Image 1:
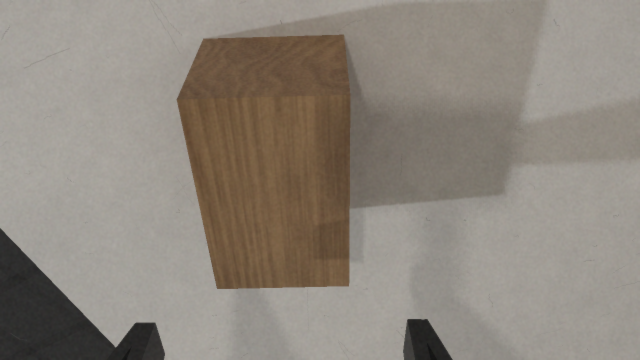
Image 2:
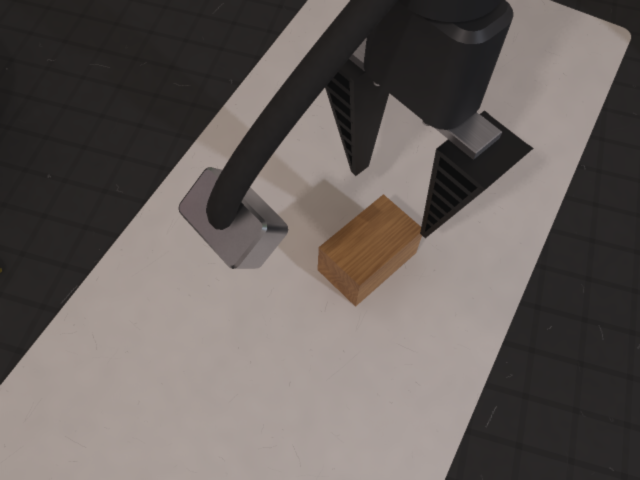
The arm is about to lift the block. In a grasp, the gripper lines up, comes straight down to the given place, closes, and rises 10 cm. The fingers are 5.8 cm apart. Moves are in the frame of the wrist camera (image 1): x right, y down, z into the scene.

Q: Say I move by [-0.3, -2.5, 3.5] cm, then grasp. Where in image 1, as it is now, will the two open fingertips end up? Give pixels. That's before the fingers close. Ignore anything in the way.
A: [184, 221] and [376, 219]

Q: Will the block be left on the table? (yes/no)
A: no

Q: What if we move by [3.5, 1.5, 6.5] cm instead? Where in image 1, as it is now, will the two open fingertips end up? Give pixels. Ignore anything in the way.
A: [313, 327] and [475, 325]
